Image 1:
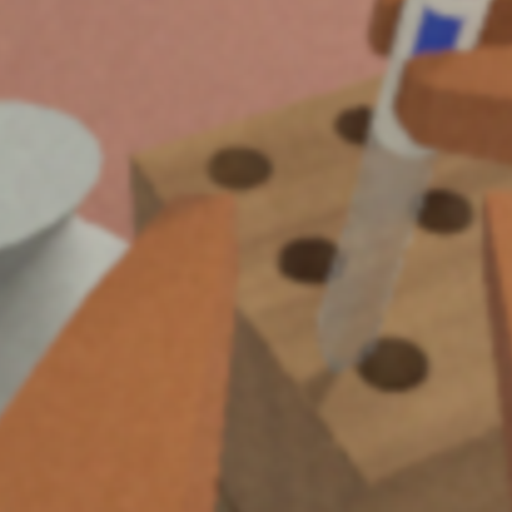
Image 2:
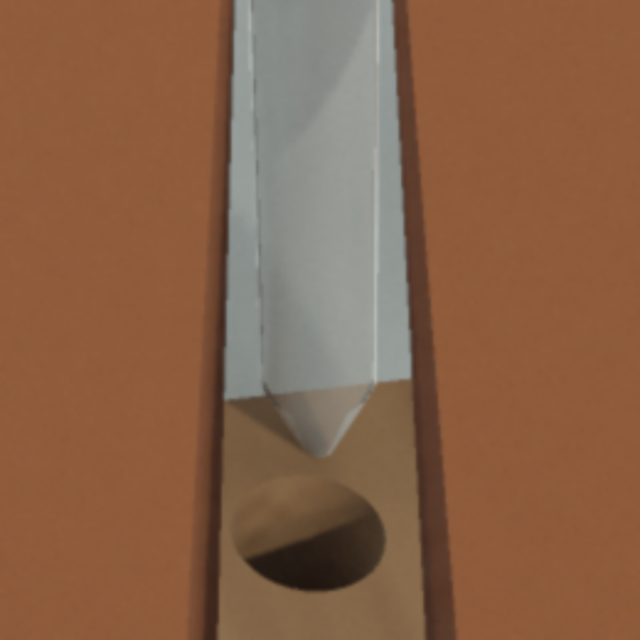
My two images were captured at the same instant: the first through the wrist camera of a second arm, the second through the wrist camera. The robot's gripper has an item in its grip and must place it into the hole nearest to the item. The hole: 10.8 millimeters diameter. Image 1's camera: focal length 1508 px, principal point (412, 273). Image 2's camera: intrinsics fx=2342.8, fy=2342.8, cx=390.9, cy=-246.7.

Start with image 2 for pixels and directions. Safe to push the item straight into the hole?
Not yet. Tilt the item's back end 6.9° right and 6.6° away from the camera, pivoting on its leading end. Move the item 8.0 mm towards the camera. Then guide it straight in.
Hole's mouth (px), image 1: (392, 364)
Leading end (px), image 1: (336, 367)
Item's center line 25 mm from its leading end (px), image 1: (369, 256)
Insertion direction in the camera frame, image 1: [-0.08, 0.70, 0.71]
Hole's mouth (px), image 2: (308, 532)
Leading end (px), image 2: (319, 447)
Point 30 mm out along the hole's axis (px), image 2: (366, 177)
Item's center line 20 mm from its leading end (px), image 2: (316, 241)
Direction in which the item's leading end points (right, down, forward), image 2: [-0.01, 0.85, 0.53]
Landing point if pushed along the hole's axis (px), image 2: (318, 450)
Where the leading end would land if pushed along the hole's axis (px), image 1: (336, 368)
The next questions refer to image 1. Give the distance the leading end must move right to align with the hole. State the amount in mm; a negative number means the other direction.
+7.8
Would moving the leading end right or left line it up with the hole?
Right
